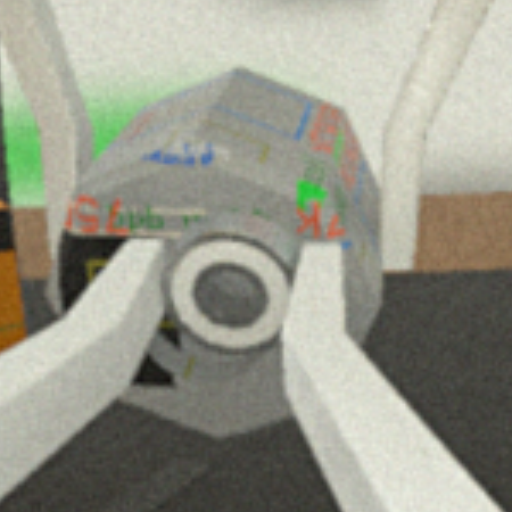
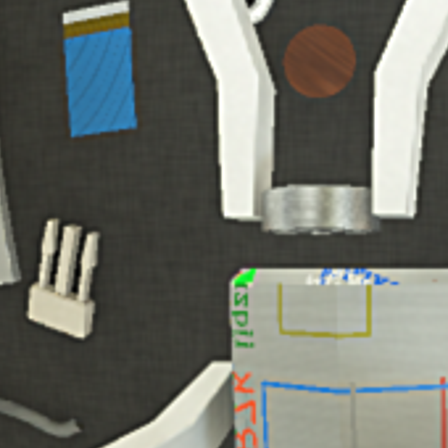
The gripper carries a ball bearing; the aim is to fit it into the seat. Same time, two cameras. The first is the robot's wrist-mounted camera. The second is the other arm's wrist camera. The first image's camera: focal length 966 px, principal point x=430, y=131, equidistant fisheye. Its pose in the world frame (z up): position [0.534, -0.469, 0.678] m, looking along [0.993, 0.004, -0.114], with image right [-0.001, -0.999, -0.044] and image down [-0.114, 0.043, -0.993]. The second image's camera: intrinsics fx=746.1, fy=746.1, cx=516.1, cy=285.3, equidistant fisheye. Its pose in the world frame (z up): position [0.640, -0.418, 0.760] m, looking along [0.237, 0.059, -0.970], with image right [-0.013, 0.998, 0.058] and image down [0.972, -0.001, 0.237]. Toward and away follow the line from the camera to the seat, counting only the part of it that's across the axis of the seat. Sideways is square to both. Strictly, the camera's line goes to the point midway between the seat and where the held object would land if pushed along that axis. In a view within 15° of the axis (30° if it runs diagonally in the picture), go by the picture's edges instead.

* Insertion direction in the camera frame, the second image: [0.00, 1.00, 0.02]
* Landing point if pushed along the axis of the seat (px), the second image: x=320, y=268
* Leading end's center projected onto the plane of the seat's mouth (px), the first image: x=245, y=255
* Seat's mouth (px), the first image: x=200, y=327
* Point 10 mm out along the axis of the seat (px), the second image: x=381, y=210
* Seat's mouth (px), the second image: x=381, y=268
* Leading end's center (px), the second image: x=321, y=231
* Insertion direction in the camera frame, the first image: [-0.01, -0.32, 0.95]

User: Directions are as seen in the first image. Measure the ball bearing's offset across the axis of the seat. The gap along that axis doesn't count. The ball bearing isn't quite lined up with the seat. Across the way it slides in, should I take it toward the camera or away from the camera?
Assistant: away
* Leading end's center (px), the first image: x=238, y=274
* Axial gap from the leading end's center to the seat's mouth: 5.9 mm
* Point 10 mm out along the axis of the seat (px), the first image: x=186, y=363
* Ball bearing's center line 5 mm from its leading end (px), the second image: x=321, y=199
